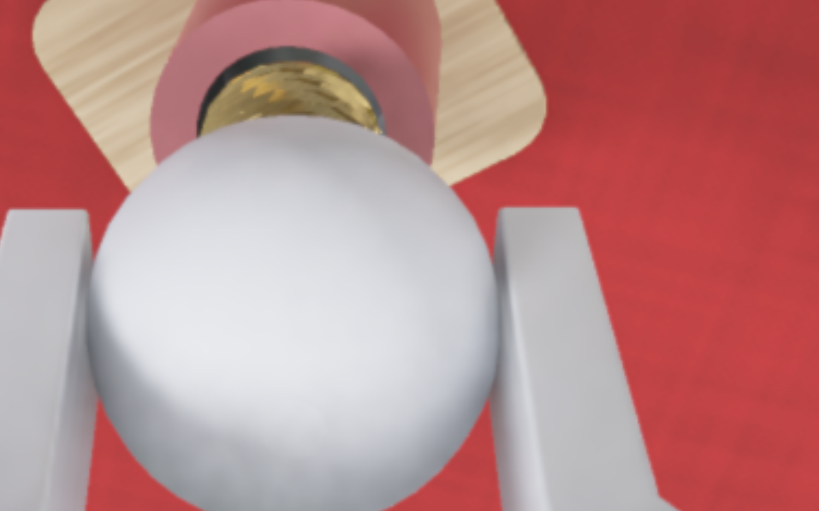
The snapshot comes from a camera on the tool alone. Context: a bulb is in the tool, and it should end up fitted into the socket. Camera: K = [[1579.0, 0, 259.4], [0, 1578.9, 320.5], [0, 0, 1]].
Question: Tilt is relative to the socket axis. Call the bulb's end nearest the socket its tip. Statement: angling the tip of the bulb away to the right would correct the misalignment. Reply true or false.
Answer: true

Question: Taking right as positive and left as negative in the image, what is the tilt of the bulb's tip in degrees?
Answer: -5°

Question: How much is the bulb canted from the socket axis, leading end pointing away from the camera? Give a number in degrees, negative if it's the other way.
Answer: +4

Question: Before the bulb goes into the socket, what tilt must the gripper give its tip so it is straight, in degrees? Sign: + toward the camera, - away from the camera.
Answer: +4°

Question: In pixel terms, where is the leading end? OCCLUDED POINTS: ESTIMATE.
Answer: (291, 144)

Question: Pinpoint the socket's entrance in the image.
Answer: (290, 136)

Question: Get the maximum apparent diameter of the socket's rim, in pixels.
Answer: 190

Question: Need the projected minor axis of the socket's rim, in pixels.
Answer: 174

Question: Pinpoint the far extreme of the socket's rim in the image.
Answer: (269, 218)

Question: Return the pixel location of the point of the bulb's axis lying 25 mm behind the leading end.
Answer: (292, 215)

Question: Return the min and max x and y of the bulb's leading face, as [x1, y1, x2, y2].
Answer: [208, 64, 374, 220]

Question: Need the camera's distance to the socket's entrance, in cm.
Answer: 22.6 cm

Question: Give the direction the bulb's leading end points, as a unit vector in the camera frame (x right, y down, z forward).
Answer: [0.02, -0.46, 0.89]

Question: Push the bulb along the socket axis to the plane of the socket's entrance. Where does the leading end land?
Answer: (293, 136)
